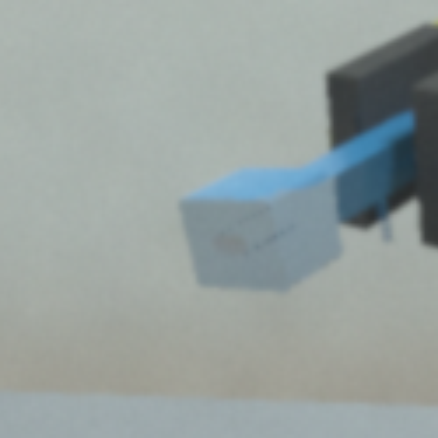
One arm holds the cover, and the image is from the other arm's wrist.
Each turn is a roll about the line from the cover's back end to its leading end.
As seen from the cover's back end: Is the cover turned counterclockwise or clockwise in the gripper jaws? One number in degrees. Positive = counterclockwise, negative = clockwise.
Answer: -10
